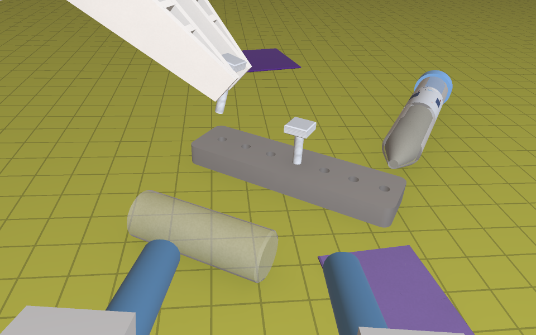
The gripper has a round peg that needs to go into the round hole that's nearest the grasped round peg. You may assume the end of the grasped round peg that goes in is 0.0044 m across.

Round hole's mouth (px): [222, 139]
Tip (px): [219, 111]
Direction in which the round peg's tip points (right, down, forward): [-0.26, 0.81, 0.53]
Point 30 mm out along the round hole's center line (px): [221, 84]
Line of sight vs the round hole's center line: 62°
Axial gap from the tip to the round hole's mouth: 15 mm
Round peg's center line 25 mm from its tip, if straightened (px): [218, 63]
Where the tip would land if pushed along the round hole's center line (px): [219, 138]
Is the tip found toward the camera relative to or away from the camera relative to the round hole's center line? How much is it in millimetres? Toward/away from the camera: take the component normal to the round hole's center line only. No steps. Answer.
Away, 1 mm
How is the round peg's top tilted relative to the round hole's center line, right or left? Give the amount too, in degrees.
Right, 12°
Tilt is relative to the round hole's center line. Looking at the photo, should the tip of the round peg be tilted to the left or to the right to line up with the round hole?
To the right.
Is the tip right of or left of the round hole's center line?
Left
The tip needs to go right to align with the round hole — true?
Yes
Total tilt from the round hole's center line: 12°
